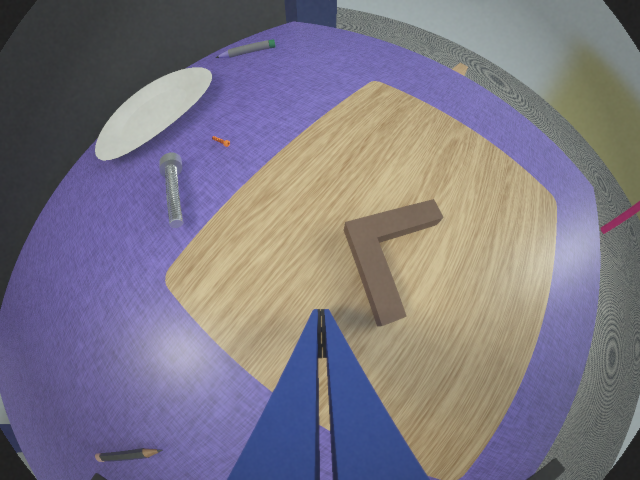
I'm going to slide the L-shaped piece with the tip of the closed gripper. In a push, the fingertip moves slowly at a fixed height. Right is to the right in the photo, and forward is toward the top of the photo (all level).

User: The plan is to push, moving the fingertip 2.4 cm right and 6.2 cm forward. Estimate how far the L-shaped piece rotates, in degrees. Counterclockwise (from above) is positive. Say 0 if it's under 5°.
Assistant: -13

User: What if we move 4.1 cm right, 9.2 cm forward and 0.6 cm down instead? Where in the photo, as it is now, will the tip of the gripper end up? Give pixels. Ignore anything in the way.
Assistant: [374, 194]
